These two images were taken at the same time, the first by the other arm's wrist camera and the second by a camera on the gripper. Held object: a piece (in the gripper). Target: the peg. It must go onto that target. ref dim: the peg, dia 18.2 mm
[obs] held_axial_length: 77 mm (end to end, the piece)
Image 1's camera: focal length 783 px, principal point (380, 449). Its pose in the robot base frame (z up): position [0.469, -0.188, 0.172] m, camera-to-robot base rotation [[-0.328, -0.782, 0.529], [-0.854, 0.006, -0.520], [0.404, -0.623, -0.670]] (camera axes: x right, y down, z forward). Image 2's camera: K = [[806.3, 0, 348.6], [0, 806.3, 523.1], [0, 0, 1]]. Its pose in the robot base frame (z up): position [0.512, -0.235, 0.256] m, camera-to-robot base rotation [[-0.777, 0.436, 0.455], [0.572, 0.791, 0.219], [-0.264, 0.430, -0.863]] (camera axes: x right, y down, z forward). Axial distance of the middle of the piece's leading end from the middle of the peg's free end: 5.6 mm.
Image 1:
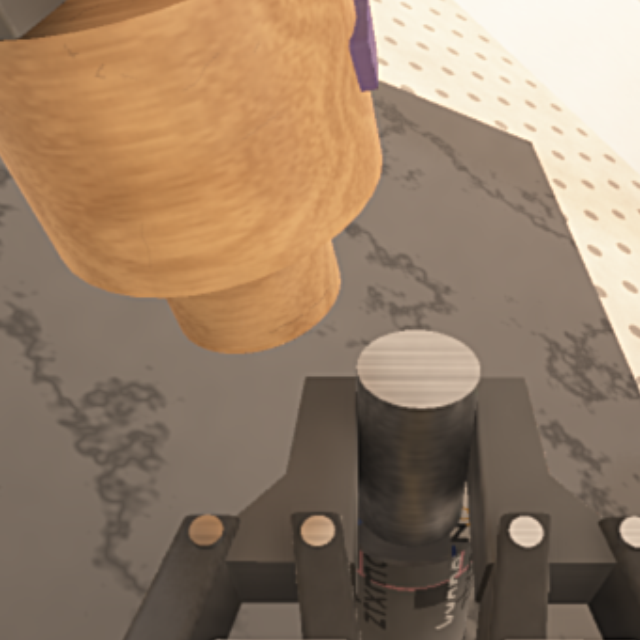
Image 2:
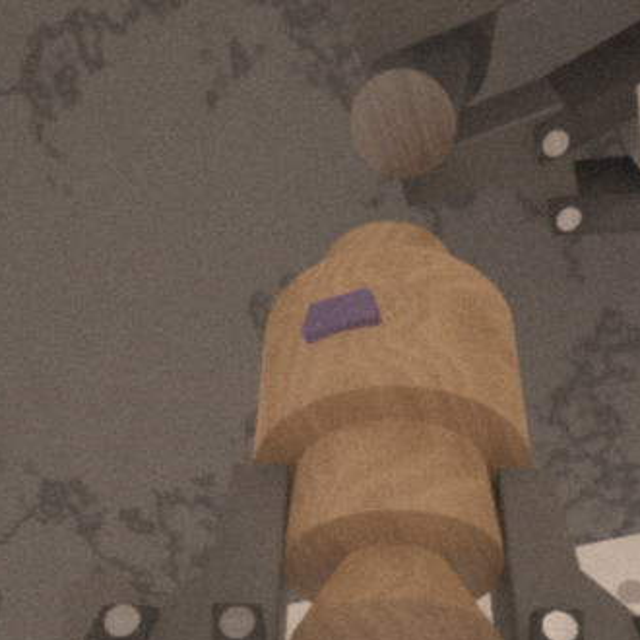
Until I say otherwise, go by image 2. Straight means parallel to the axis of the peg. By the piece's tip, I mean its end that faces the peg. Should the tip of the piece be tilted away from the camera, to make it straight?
Yes
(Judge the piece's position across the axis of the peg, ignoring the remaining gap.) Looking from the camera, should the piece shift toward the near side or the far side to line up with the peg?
Near side
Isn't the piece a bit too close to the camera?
No
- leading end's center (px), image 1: (258, 295)
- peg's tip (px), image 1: (418, 367)
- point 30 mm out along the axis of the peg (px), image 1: (430, 171)
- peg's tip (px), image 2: (402, 125)
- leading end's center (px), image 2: (387, 276)
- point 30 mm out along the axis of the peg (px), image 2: (374, 214)
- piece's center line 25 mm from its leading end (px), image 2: (389, 372)
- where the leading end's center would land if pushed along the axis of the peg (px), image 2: (391, 260)
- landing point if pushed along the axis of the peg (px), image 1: (262, 326)
